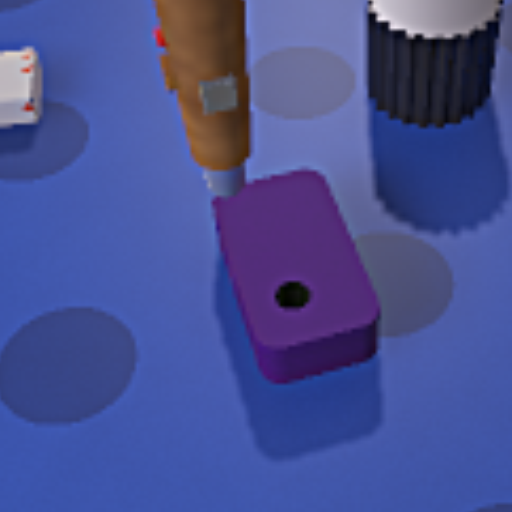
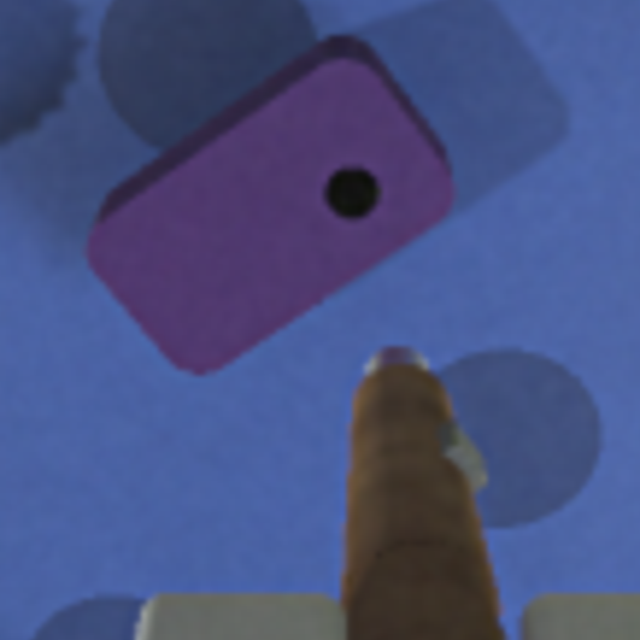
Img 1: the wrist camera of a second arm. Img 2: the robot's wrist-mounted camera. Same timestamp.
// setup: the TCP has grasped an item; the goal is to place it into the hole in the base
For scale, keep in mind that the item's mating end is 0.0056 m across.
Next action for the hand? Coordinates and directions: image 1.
Move the item 8 mm to the right. Then slide it straight in.

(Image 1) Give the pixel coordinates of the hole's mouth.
(293, 295)

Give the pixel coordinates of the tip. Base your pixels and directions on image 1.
(227, 184)

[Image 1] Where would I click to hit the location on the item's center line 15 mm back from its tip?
(214, 102)

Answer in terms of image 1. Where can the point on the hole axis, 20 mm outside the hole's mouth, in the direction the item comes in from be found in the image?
(285, 212)

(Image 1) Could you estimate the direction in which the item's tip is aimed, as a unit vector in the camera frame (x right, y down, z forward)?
[0.02, 0.61, 0.79]

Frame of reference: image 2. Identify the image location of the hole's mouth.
(352, 193)

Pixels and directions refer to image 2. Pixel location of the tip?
(397, 370)

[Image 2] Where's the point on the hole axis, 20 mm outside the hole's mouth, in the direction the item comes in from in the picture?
(356, 266)

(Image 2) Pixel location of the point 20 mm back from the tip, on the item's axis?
(408, 485)

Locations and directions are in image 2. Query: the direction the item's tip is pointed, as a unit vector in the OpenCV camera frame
[0.00, -0.33, 0.94]

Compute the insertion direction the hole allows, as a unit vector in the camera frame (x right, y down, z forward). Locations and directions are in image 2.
[0.00, -0.33, 0.94]

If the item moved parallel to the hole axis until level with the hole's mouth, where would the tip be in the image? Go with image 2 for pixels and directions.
(385, 255)

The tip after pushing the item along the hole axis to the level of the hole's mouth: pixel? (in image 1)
(244, 301)
